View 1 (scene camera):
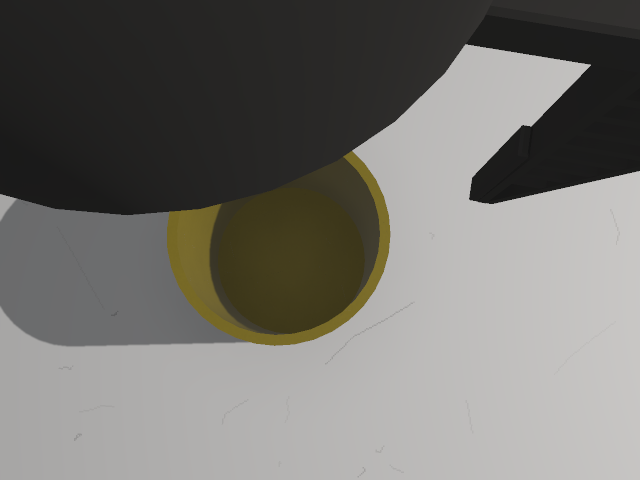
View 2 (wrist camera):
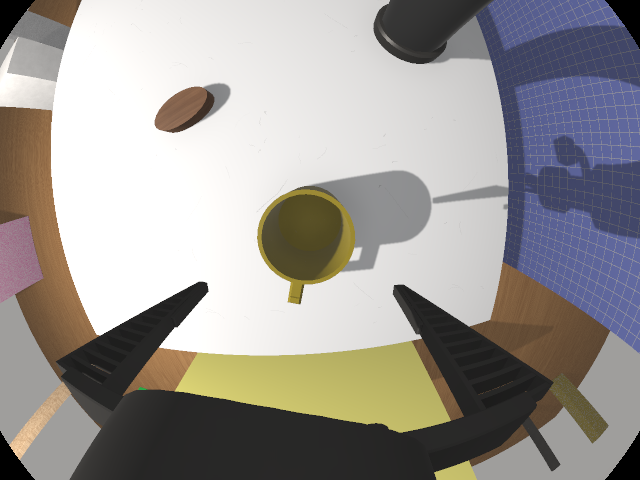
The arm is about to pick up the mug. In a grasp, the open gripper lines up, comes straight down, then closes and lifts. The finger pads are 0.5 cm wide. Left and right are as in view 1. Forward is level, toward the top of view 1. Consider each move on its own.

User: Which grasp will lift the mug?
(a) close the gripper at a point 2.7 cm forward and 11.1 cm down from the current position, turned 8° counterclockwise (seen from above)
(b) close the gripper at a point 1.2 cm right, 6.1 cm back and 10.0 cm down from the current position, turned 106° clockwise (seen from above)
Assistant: (a)

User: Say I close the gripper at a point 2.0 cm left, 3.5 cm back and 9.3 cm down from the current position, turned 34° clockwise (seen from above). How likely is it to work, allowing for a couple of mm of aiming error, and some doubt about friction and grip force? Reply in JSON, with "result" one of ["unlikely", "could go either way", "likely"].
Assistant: {"result": "unlikely"}

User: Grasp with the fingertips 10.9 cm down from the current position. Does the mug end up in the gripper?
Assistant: Yes

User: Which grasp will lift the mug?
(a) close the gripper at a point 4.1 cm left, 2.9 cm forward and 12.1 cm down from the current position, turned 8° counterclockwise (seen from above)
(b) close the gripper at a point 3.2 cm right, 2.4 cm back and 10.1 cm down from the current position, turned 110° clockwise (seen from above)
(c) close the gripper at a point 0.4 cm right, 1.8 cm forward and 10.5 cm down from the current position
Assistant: (c)

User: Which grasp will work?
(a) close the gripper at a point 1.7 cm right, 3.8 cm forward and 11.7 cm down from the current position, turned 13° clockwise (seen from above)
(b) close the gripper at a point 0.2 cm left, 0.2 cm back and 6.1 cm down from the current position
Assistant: (a)

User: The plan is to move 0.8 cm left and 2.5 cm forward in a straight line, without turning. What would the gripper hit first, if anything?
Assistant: Nothing

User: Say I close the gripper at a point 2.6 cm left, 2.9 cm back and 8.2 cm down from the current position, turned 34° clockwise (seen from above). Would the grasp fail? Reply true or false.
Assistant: true

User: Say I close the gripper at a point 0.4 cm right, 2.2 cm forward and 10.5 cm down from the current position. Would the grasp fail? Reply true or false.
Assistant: false

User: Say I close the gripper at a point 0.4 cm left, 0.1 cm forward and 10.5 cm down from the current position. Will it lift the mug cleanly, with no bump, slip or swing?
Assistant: Yes

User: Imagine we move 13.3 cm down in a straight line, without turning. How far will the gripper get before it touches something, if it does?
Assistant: All the way
